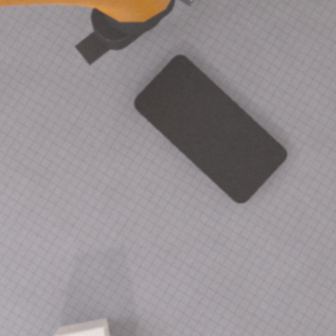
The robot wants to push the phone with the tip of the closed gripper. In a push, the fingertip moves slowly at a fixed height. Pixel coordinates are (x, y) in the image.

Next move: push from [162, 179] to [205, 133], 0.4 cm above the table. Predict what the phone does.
It slides along with almost no turn.
